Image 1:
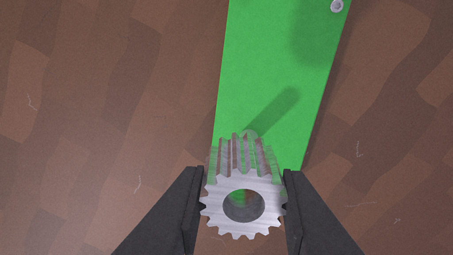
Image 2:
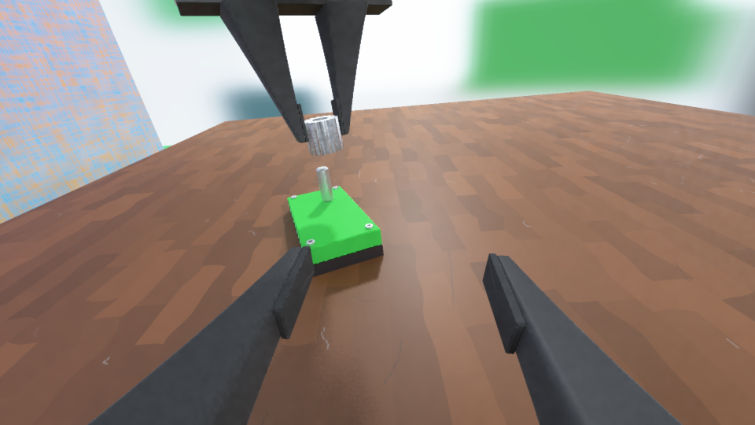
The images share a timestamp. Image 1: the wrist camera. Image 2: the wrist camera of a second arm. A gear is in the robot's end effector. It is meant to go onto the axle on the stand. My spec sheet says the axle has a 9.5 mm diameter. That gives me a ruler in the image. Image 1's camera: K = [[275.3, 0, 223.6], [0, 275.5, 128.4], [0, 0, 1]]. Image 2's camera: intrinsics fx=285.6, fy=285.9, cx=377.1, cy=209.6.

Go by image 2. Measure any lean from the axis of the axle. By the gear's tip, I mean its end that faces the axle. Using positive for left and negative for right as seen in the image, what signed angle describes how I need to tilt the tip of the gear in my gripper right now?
3°
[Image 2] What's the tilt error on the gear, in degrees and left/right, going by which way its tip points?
3° right
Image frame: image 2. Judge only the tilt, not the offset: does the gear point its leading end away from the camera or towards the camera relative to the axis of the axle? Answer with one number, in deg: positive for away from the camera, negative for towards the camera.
3
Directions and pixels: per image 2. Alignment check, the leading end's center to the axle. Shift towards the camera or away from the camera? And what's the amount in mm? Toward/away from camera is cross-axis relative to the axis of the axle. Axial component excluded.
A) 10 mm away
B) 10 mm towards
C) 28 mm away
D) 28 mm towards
A
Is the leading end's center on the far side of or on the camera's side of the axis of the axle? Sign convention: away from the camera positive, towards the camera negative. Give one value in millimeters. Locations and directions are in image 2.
-10
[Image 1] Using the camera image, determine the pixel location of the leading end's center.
(240, 163)
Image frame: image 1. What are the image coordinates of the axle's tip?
(248, 167)
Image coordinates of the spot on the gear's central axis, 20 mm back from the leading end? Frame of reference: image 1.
(243, 200)
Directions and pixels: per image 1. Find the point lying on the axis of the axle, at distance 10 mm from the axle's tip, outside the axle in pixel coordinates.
(248, 182)
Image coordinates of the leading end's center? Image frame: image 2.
(327, 150)
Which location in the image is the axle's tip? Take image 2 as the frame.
(321, 167)
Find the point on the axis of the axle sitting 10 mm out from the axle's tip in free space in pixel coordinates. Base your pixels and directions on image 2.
(319, 155)
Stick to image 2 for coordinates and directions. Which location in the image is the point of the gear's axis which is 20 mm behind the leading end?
(320, 122)
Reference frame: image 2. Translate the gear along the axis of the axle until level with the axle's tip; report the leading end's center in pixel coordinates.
(330, 169)
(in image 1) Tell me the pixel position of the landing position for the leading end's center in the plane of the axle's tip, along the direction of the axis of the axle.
(241, 144)
